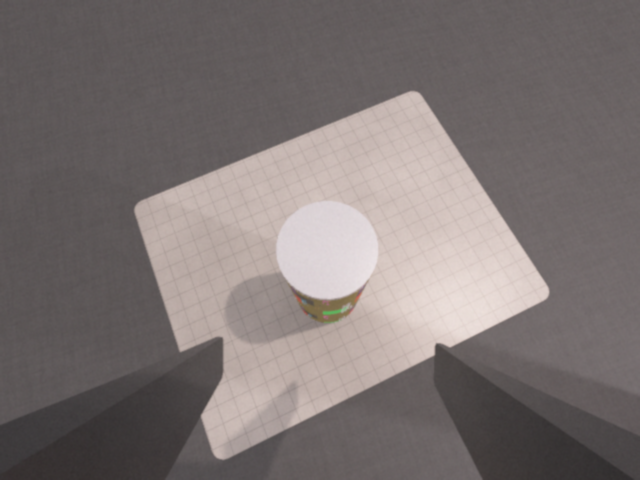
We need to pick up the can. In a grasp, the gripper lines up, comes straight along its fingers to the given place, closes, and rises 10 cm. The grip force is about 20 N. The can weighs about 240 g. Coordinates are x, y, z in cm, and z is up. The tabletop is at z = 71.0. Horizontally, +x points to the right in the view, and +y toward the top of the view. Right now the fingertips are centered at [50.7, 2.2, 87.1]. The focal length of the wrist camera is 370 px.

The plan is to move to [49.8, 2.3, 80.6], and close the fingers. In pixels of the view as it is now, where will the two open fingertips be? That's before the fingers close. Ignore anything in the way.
[238, 354] and [387, 359]

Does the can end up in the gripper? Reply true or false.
false

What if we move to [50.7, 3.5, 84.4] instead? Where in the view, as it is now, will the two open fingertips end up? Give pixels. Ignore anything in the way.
[240, 327] and [415, 332]

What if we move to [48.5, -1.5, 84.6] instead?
[182, 444] and [375, 452]
